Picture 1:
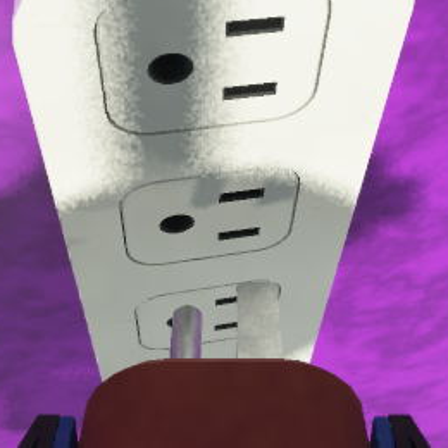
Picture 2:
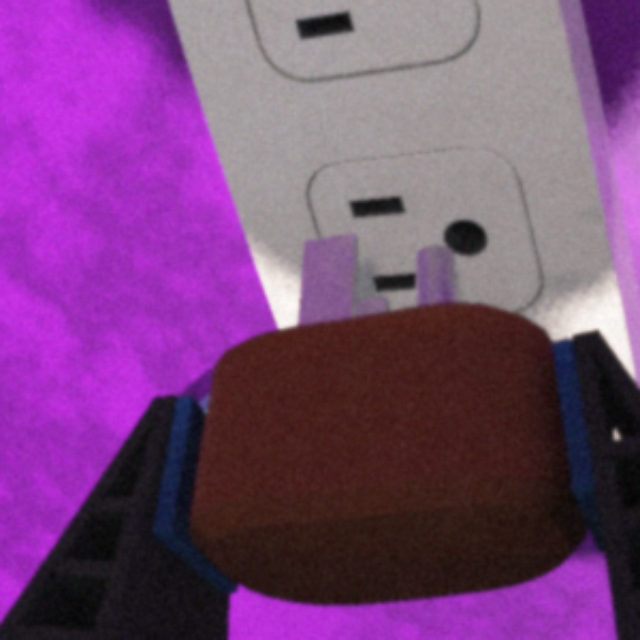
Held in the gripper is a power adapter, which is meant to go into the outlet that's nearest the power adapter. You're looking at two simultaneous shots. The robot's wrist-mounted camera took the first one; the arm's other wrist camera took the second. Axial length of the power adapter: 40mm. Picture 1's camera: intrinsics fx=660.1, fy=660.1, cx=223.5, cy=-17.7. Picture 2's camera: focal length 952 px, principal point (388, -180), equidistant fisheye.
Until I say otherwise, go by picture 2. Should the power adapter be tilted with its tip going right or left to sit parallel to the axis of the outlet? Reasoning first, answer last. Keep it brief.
Tip at (388, 263)
30 mm back along its center line: (388, 476)
If it were straight, that would be at (312, 424)
The difference has a component of 92.4 px right
At about 10.15 px/mm, that's 92.4 / 10.15 = 9.1 mm
Its back end leans asin(9.1 / 30) = 18° that way, so its tip points left
Final answer: Right
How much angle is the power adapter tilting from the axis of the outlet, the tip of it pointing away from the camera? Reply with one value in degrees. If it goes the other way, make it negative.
-10
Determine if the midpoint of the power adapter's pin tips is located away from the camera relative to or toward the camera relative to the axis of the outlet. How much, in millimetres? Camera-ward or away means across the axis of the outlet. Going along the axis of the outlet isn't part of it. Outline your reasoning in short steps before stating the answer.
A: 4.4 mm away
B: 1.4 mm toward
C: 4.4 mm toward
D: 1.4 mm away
Picture 2: tip at (388, 263), outlet at (423, 242)
Picture 1: tip at (224, 313), outlet at (210, 219)
Let g be the gap along the axis, d the offset away from picture 2's camera, and s the offset to the right in picture 2
s ≈ -3.1 mm
In picture 2 it looks 4.1 mm out along the axis: 0.57 g + 0.82 d + 0.02 s = 4.1
In picture 1 it looks 14.6 mm out along the axis: 0.88 g - 0.38 d - 0.3 s = 14.6
Solving: g = 13.6 mm, d = -4.4 mm
Final answer: C
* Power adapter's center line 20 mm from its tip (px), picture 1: (224, 440)
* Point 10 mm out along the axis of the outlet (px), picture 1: (220, 276)
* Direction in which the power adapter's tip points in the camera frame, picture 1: [0.00, -0.39, 0.92]
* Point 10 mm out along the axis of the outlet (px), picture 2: (407, 282)
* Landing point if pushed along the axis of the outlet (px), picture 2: (413, 209)
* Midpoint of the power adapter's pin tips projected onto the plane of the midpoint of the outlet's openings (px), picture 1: (211, 235)
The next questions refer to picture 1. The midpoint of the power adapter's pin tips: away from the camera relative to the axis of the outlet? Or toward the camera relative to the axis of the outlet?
Away
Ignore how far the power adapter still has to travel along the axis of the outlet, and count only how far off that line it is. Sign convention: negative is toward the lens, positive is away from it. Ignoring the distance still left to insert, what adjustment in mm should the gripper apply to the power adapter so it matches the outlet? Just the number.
-5.5
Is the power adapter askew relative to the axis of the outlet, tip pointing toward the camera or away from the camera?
Away
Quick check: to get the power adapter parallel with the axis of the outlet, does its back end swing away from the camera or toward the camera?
Away
